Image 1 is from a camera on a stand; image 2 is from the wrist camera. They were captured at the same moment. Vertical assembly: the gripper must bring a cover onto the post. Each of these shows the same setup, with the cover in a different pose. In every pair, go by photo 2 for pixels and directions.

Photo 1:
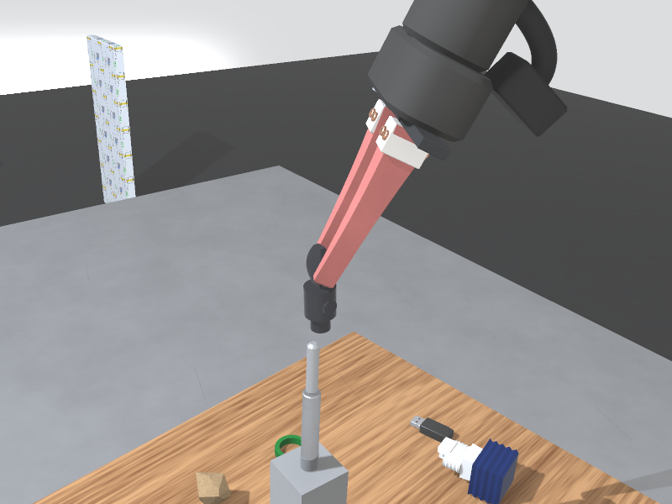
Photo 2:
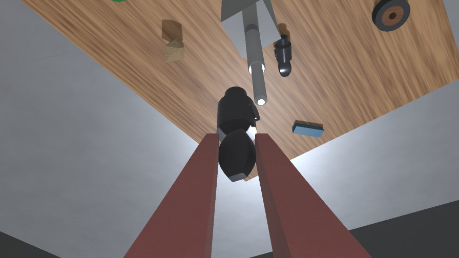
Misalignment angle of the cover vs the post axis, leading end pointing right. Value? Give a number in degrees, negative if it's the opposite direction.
0
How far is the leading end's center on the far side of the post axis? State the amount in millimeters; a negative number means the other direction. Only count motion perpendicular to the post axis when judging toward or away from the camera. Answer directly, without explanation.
-8
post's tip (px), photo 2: (261, 102)
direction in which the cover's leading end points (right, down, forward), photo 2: [0.00, -0.71, 0.70]
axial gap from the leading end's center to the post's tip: 1 mm

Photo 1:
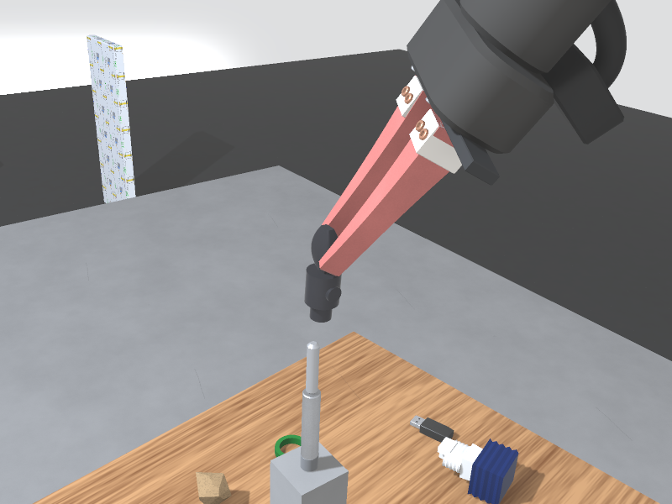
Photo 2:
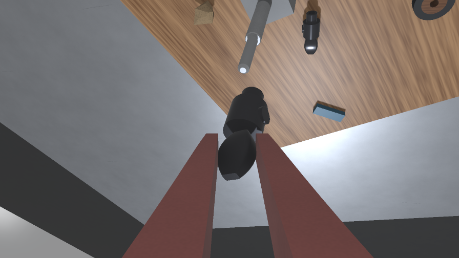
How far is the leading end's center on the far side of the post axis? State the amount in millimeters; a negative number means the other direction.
-4
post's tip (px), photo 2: (242, 70)
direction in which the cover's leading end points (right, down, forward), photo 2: [0.22, -0.70, 0.68]
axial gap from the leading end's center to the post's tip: 26 mm

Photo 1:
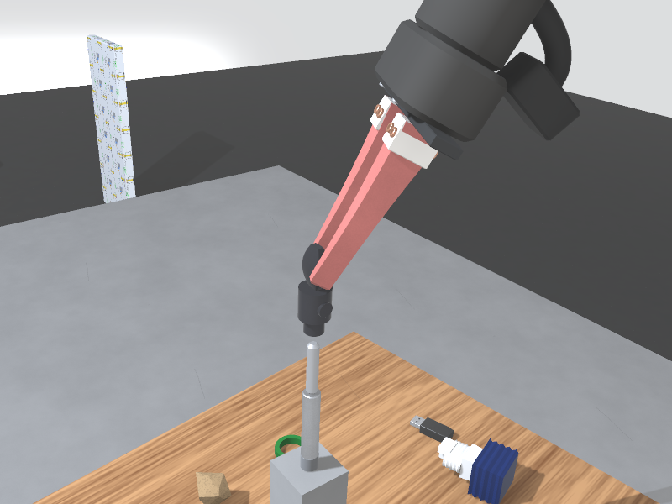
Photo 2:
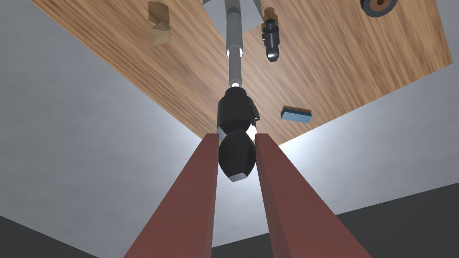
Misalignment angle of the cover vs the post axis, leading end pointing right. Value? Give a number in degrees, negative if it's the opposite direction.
0
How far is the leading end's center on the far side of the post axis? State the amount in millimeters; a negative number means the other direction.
0
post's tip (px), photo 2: (235, 86)
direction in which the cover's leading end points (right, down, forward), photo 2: [0.00, -0.71, 0.70]
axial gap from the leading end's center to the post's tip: 9 mm

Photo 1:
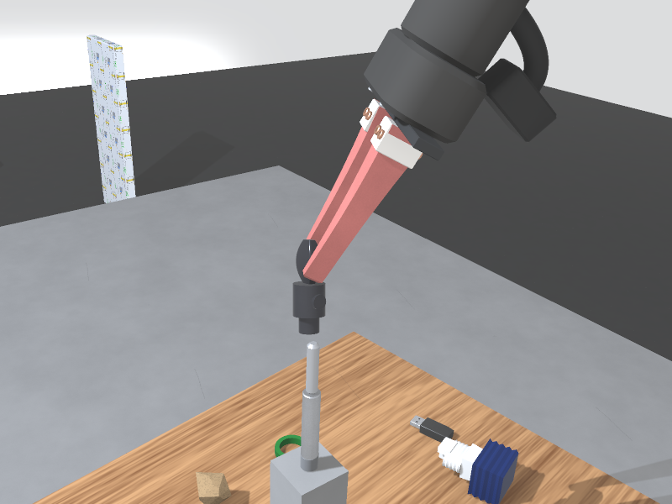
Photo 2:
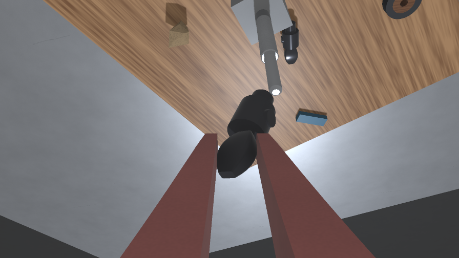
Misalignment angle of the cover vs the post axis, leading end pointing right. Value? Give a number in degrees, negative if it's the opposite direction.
20
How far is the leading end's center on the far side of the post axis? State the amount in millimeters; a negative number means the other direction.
0
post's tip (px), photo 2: (275, 92)
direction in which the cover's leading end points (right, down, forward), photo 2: [0.35, -0.66, 0.67]
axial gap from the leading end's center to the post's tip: 3 mm

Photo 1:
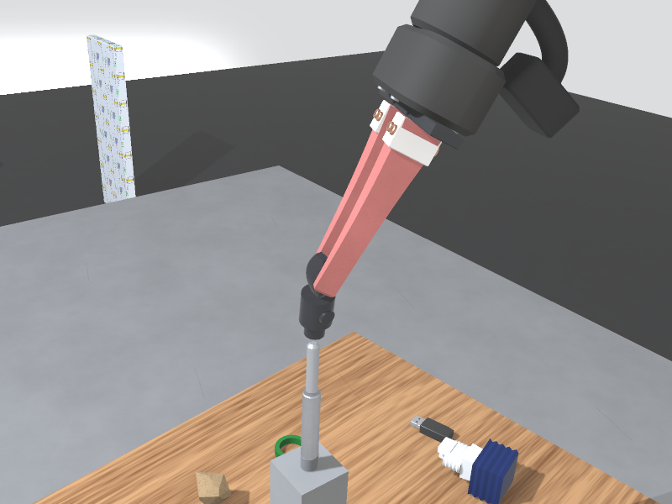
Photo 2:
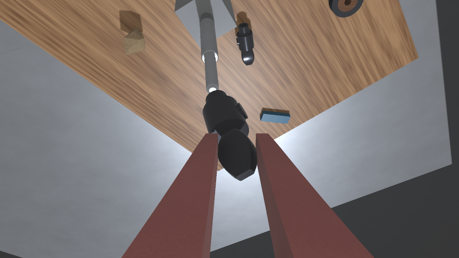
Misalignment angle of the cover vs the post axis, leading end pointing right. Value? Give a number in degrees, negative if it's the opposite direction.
-9
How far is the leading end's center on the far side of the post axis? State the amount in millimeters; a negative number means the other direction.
0
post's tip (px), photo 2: (212, 90)
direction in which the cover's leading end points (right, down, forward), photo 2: [-0.25, -0.65, 0.71]
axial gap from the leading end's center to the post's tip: 9 mm
